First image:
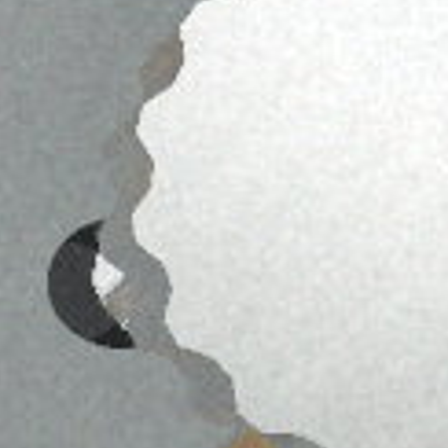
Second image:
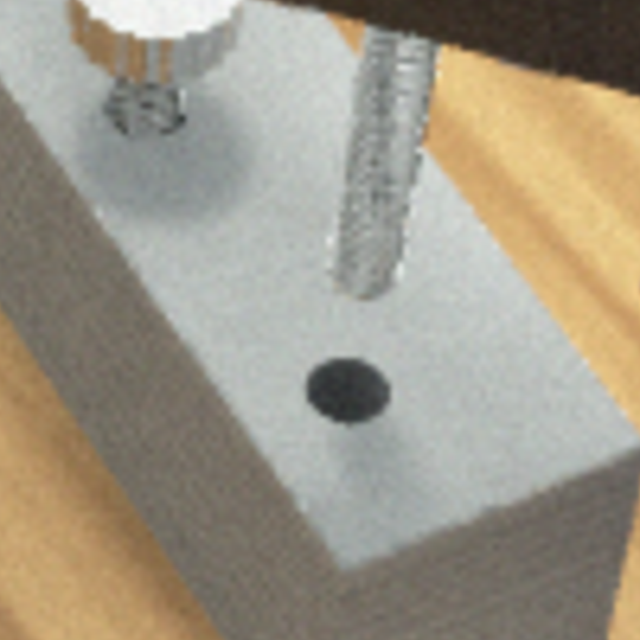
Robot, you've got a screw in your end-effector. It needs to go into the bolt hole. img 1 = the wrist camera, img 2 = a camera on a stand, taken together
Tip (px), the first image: (169, 275)
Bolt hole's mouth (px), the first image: (121, 282)
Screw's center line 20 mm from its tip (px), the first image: (278, 245)
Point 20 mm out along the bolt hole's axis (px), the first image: (196, 267)
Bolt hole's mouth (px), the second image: (347, 390)
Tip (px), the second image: (363, 273)
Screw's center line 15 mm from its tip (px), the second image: (384, 148)
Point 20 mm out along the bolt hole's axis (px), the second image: (371, 230)
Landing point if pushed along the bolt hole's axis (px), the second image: (346, 389)
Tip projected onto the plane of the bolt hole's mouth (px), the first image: (118, 285)
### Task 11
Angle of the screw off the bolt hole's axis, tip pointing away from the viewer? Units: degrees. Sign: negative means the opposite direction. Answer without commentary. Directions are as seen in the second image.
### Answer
0
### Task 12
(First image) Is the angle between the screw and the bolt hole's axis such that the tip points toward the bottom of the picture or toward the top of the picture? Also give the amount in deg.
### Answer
1° down
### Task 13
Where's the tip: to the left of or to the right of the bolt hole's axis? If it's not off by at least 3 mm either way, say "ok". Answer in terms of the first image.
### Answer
ok
